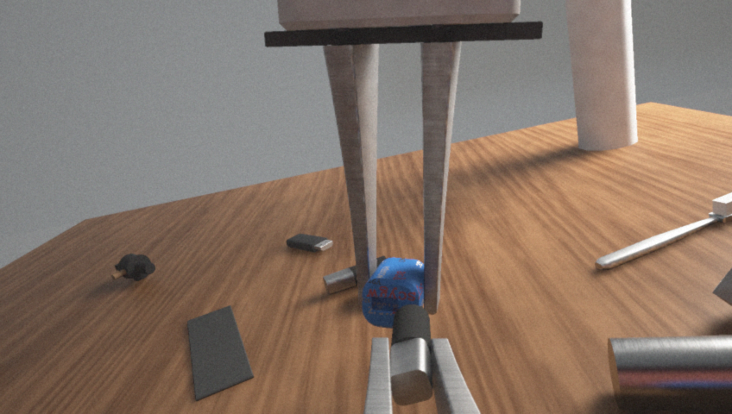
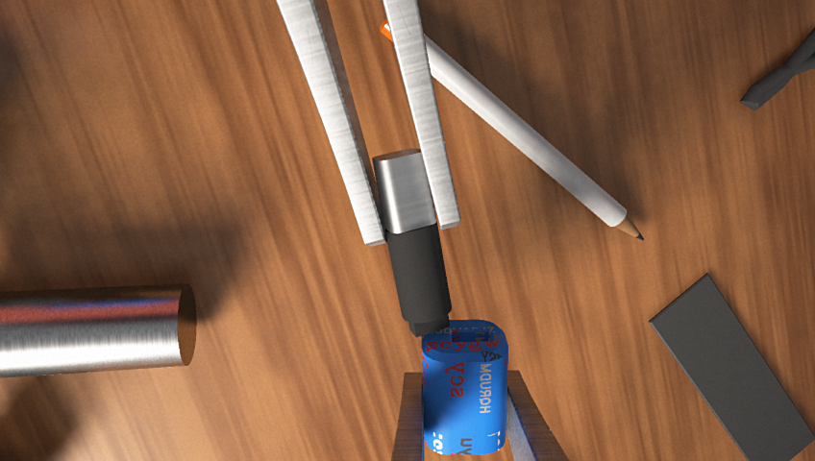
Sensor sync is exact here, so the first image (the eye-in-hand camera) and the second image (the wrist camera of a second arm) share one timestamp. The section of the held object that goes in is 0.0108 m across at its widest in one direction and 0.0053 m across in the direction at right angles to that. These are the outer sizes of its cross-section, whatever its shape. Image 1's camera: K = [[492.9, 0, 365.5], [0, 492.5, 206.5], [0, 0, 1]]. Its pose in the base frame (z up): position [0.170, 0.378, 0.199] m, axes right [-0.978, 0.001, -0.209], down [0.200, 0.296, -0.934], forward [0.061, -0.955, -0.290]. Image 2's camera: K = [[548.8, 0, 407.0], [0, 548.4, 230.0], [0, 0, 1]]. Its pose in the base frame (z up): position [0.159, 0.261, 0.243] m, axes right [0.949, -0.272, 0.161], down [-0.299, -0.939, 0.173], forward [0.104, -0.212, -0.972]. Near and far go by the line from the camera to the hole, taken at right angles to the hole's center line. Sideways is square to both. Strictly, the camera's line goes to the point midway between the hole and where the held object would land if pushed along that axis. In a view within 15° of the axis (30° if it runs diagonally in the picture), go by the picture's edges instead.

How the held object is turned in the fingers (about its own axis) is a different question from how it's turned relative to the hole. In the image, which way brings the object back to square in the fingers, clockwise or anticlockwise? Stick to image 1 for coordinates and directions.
clockwise
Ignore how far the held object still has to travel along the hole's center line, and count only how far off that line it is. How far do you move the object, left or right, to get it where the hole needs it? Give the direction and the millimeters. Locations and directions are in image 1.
11.6 mm left
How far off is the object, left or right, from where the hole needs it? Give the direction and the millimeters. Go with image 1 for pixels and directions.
11.6 mm right
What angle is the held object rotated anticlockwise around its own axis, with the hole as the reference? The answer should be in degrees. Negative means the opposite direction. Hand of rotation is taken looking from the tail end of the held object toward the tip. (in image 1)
19.2
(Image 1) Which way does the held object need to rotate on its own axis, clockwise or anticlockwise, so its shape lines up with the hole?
clockwise
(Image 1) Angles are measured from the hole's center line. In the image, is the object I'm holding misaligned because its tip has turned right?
No
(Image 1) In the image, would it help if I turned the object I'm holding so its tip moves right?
Yes
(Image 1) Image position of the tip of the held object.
(411,314)
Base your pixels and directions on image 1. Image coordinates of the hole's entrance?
(384,304)
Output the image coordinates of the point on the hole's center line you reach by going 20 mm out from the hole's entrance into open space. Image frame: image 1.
(373,324)
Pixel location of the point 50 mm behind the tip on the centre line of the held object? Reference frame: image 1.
(410,385)
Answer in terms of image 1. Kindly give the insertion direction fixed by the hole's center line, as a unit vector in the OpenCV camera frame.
[0.24, -0.18, 0.95]
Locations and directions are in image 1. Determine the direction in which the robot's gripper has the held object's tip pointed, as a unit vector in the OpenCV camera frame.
[0.10, -0.23, 0.97]
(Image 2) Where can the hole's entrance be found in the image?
(471,335)
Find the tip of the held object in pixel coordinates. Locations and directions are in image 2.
(430,328)
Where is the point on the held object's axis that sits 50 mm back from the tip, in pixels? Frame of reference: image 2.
(398,158)
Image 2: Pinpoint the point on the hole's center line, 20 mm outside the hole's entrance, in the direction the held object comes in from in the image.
(471,270)
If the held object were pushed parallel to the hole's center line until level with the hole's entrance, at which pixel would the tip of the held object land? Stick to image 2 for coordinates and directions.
(430,331)
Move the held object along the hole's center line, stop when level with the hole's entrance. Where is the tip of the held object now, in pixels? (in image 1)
(412,313)
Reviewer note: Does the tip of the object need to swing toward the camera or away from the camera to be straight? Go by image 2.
The tip needs to swing 2.2° away from the camera.
